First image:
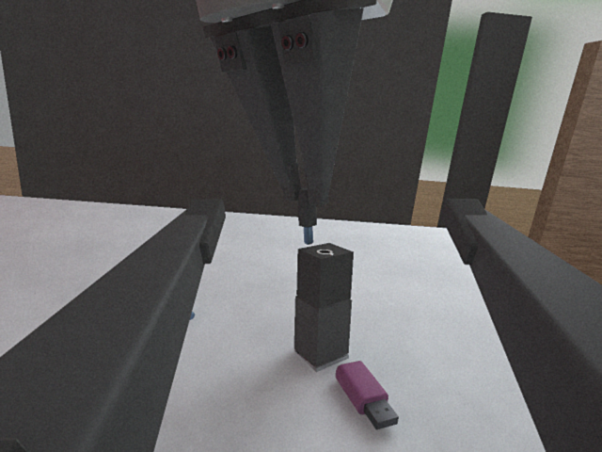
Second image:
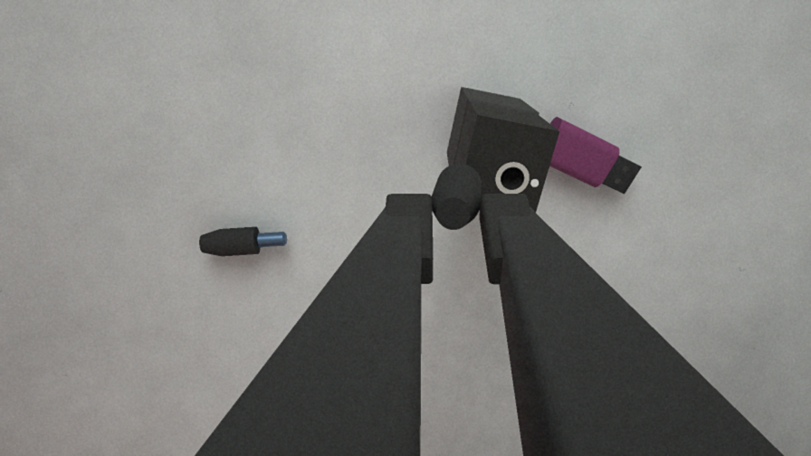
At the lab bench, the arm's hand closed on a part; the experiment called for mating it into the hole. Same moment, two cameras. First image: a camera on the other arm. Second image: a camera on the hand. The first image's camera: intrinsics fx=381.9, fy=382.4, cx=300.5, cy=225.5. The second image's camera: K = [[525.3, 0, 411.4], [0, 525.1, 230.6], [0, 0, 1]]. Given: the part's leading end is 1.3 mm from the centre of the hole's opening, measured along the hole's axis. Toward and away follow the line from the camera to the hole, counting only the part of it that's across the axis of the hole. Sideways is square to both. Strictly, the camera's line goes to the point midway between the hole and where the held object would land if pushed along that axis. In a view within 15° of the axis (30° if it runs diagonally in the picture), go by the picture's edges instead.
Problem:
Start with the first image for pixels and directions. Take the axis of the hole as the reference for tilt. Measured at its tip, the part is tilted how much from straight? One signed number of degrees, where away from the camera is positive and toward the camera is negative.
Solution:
-4°

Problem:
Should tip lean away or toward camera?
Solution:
away

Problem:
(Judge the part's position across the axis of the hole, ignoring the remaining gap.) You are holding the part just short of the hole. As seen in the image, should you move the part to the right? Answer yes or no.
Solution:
Yes

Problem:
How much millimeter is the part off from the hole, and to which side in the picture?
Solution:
9.1 mm to the left

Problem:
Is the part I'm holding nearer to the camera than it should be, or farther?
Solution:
It's farther than it should be.

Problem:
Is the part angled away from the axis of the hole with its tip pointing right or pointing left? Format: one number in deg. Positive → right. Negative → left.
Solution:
5

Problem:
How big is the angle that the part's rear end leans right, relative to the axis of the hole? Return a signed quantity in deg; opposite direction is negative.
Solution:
-5
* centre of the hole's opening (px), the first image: (324, 251)
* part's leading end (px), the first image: (308, 243)
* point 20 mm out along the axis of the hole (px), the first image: (326, 216)
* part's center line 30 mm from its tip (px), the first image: (306, 191)
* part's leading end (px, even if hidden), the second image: (461, 173)
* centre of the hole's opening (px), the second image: (512, 178)
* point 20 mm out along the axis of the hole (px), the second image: (525, 202)
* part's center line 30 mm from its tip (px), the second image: (453, 211)
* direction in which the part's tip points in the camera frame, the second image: [0.14, -0.36, 0.92]
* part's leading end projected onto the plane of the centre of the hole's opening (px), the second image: (461, 172)
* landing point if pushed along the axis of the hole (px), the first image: (308, 246)

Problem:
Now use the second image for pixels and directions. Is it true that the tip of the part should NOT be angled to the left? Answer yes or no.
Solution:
no

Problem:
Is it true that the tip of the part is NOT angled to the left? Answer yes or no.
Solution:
yes
